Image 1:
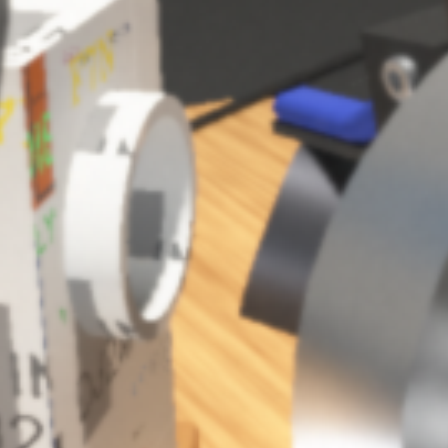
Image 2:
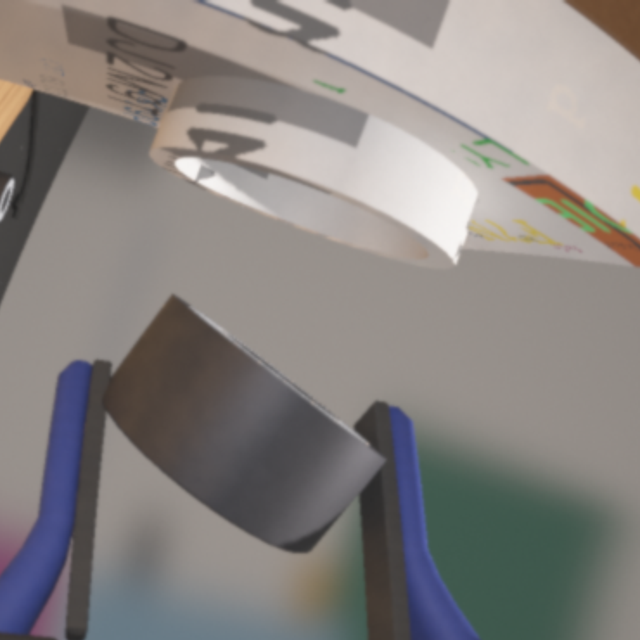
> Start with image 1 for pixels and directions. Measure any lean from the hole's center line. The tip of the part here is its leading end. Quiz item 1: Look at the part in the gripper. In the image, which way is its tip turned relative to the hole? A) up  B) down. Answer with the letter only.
A
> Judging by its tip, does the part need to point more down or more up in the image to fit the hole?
down
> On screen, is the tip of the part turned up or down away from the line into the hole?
up
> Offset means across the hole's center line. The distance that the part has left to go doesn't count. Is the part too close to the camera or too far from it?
Too close
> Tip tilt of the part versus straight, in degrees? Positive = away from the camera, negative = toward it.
-8°
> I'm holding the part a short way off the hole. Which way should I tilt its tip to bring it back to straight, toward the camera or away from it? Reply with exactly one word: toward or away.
away
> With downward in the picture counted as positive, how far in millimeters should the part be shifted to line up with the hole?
+1 mm
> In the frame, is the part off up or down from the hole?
up
